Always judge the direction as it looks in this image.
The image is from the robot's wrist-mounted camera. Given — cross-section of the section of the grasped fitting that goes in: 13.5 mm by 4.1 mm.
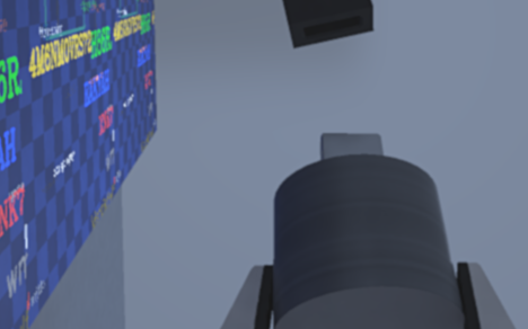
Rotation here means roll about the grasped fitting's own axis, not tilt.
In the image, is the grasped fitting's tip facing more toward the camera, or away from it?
Away
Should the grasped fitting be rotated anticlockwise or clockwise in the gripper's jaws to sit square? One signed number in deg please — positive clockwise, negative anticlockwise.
-8
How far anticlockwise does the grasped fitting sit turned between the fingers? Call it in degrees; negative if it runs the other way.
-8
